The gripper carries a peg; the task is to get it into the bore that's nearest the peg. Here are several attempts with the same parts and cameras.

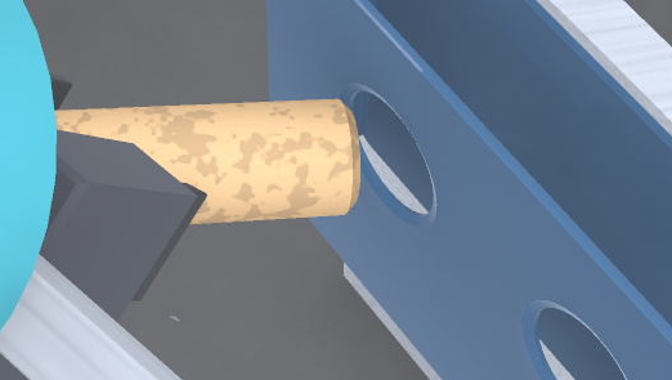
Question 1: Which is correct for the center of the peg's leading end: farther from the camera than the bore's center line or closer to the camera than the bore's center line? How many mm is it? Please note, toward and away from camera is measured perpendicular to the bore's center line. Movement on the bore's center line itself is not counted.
2.8 mm closer
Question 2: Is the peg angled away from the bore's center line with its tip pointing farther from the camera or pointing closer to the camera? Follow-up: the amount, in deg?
7.6° closer
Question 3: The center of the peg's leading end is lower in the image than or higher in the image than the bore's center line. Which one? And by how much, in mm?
3.2 mm higher
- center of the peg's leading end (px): [350, 156]
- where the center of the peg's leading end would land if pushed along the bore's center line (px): [382, 138]
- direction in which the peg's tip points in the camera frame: [0.97, -0.07, 0.22]

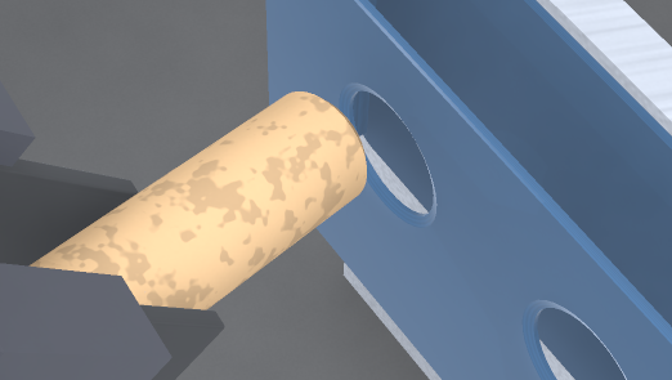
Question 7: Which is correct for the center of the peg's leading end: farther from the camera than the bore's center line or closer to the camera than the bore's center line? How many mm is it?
14.0 mm closer
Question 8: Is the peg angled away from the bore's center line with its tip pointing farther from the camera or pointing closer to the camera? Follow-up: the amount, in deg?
15.3° farther
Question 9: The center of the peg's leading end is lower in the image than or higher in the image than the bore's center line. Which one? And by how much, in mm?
7.2 mm higher
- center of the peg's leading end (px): [327, 141]
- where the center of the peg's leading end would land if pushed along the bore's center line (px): [393, 104]
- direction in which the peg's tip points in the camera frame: [0.64, -0.54, 0.55]

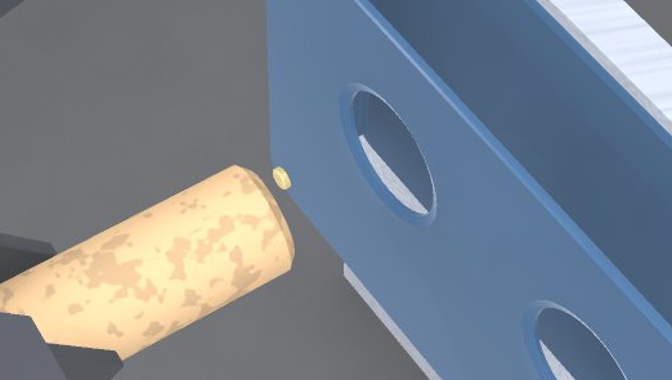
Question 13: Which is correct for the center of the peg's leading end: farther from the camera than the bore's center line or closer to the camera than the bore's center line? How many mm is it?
2.6 mm closer
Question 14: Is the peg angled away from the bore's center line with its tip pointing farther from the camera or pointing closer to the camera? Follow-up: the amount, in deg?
4.0° closer
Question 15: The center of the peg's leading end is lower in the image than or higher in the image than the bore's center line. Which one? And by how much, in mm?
1.7 mm higher
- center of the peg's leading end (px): [269, 213]
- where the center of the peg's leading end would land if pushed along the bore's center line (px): [386, 145]
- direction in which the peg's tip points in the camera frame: [0.84, -0.47, 0.26]

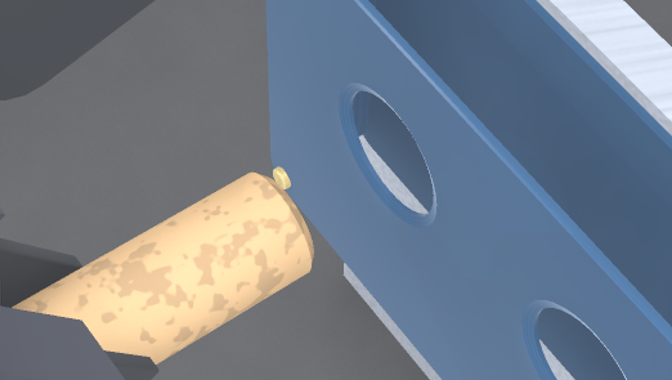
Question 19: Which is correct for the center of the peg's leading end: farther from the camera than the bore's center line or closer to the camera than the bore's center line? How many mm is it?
2.1 mm farther
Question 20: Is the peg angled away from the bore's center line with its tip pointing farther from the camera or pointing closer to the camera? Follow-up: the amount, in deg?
0.0°
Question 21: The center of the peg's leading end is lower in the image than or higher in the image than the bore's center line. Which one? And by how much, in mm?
0.5 mm lower
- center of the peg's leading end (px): [286, 218]
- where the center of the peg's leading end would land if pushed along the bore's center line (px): [384, 161]
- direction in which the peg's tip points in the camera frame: [0.80, -0.50, 0.32]

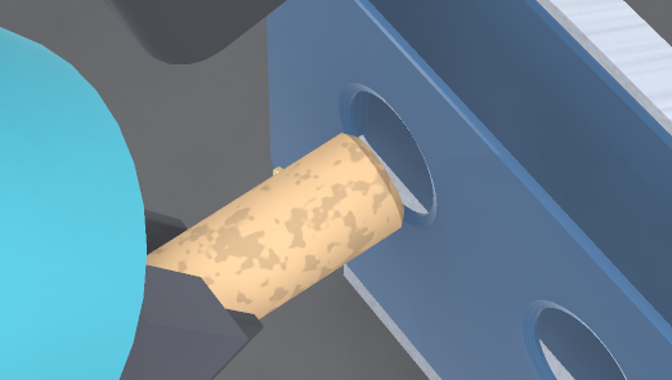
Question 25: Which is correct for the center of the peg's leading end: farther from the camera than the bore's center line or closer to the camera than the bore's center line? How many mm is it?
4.1 mm farther
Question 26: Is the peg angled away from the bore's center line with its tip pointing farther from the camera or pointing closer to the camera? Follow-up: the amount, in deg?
9.9° closer
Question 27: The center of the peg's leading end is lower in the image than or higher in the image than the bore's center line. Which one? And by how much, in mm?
2.2 mm lower
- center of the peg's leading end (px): [378, 176]
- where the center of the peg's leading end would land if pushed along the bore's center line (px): [385, 171]
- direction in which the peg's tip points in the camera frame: [0.83, -0.54, 0.15]

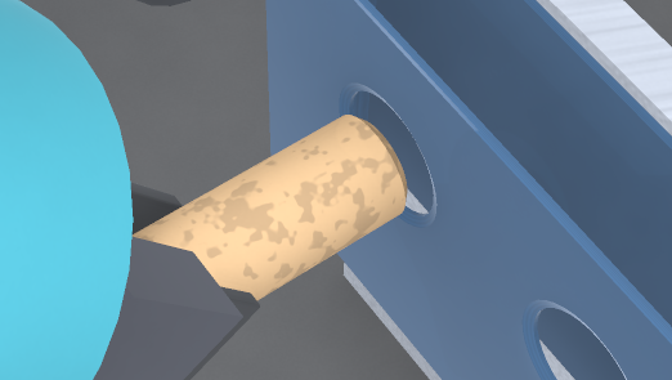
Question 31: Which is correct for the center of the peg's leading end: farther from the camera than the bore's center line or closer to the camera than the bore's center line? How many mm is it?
0.0 mm
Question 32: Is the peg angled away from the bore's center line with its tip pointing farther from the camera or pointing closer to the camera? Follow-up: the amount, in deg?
0.0°
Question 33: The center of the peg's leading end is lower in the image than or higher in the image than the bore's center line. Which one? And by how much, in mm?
0.0 mm
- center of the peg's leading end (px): [379, 161]
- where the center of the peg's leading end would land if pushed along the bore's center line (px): [386, 156]
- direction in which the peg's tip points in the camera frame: [0.80, -0.50, 0.32]

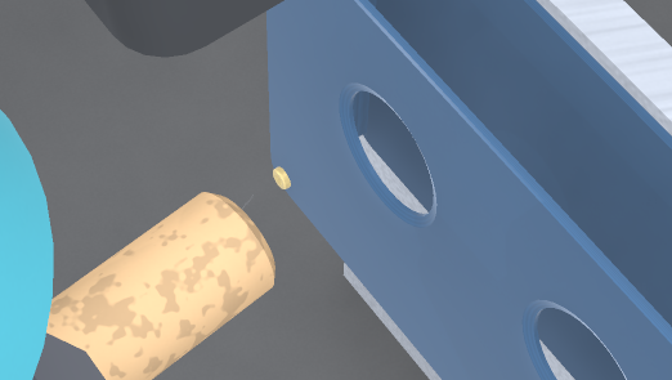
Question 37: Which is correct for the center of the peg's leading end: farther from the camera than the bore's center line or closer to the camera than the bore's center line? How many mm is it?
0.4 mm farther
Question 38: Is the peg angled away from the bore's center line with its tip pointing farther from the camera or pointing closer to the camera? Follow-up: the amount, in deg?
3.2° farther
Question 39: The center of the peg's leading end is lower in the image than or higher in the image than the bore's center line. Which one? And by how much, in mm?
0.7 mm higher
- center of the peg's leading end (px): [243, 235]
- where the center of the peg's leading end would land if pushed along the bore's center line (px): [383, 153]
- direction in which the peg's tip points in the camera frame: [0.73, -0.58, 0.36]

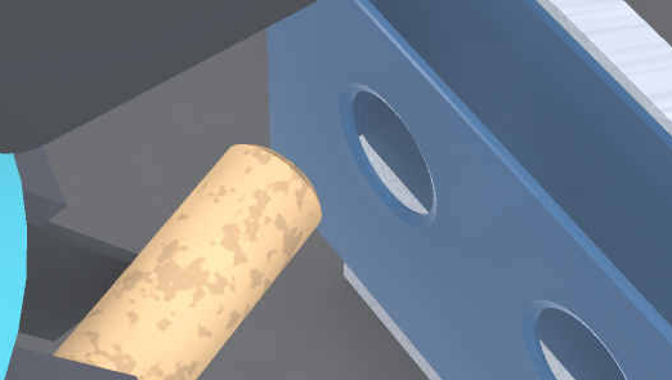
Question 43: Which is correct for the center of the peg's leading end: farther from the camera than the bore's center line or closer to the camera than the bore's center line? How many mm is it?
0.8 mm farther
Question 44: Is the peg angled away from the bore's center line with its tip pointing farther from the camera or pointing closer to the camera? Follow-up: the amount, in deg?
9.6° farther
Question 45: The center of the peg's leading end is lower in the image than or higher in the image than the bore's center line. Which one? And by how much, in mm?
5.9 mm higher
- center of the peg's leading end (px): [279, 180]
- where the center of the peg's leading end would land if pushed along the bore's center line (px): [368, 128]
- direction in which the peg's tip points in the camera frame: [0.54, -0.73, 0.42]
